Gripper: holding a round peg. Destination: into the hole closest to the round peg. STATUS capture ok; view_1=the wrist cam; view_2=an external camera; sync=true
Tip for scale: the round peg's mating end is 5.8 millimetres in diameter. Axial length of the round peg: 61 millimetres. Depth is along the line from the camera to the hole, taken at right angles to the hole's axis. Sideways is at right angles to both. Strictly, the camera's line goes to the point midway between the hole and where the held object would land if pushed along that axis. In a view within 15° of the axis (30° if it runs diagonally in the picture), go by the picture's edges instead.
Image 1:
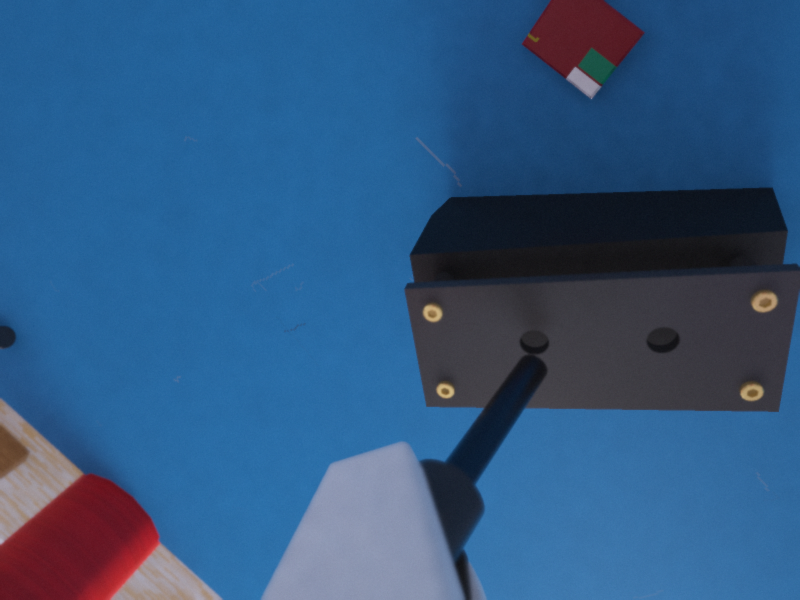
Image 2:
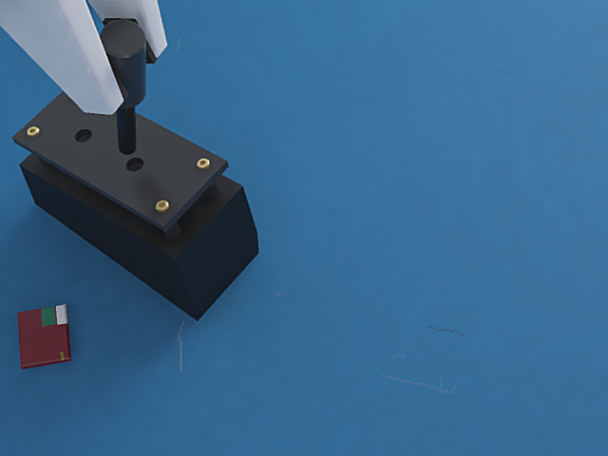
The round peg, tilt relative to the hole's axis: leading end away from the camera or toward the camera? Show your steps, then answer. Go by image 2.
Leading end at (127, 146)
50 mm back along its center line: (123, 60)
If it were straight, that would be at (78, 32)
The difference has a component of 34.1 px toward the camera
At about 2.34 px/mm, that's 34.1 / 2.34 = 14.6 mm
Its tail end leans asin(14.6 / 50) = 17° that way, so its leading end points away from the camera
Answer: away
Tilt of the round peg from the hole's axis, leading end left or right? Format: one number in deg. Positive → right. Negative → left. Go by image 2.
-10
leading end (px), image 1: (533, 367)
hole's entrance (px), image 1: (534, 342)
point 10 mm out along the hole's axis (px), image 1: (532, 370)
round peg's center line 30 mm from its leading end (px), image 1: (460, 471)
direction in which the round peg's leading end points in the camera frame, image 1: [0.53, -0.46, 0.71]
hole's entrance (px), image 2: (134, 164)
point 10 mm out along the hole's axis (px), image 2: (126, 144)
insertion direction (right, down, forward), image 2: [0.15, 0.59, 0.79]
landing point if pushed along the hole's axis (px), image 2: (134, 164)
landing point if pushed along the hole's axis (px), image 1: (534, 343)
